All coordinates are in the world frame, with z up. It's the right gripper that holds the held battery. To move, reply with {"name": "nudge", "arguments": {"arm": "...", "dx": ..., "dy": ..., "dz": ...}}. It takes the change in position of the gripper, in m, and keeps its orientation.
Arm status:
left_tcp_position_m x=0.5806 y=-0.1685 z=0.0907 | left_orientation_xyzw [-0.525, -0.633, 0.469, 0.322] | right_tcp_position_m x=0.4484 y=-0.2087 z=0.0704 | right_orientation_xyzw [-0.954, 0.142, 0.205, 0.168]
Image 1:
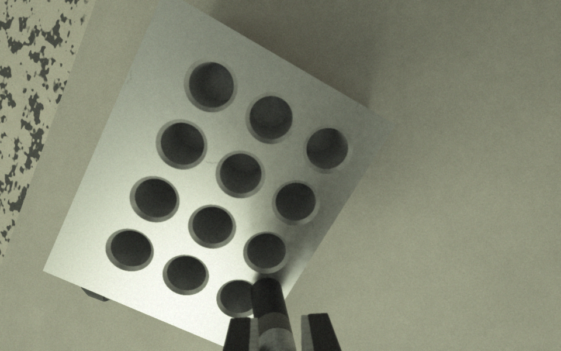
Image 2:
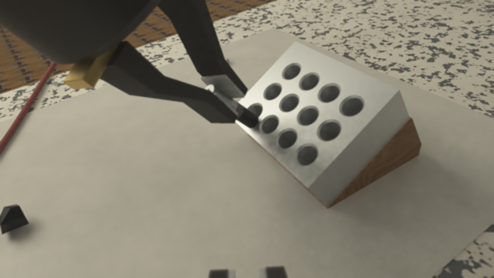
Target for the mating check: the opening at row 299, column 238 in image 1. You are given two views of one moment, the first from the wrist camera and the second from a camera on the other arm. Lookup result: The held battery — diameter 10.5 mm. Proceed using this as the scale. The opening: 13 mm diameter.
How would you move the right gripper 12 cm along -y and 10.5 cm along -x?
{"name": "nudge", "arguments": {"arm": "right", "dx": -0.1050, "dy": -0.1200, "dz": 0.0000}}
